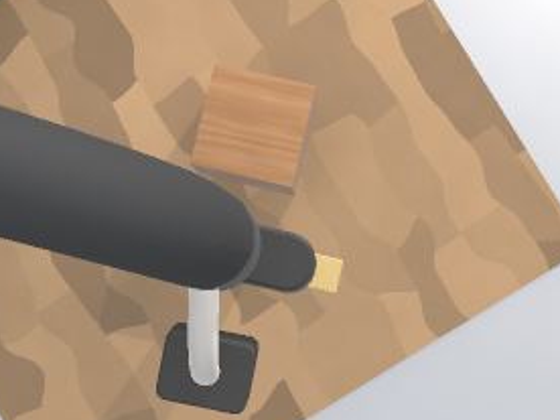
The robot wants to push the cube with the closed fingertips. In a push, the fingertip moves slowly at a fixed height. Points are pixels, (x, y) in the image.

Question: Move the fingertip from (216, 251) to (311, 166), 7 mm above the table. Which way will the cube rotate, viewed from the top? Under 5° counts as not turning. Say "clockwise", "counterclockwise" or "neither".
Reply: counterclockwise
